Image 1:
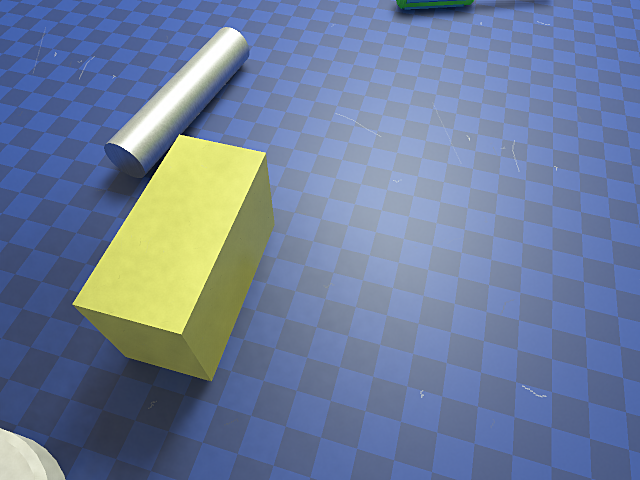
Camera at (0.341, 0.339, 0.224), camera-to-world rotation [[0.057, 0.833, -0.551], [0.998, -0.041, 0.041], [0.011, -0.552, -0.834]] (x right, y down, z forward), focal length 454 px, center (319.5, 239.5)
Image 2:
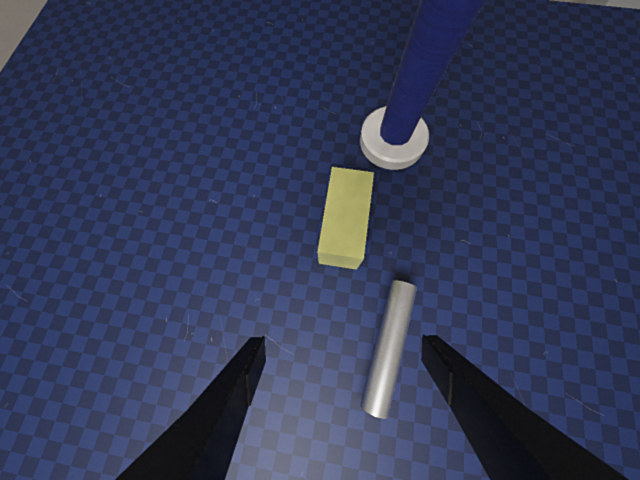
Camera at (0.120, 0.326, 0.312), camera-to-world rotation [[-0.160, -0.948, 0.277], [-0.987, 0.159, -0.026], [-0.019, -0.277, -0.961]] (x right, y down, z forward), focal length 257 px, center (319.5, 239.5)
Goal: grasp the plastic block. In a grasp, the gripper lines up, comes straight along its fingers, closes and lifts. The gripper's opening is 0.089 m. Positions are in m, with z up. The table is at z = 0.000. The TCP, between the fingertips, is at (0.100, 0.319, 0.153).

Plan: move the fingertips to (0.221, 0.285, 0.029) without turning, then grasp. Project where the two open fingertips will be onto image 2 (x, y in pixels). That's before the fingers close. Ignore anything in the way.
(307, 220) and (383, 219)

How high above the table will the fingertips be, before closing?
0.029 m

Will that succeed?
Yes.

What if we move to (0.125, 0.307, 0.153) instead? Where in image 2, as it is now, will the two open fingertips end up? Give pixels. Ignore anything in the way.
(281, 301) and (430, 300)

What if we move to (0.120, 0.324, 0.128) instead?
(263, 315) and (392, 313)

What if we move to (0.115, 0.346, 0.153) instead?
(217, 329) and (368, 327)

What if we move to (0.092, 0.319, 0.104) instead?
(281, 351) and (400, 350)
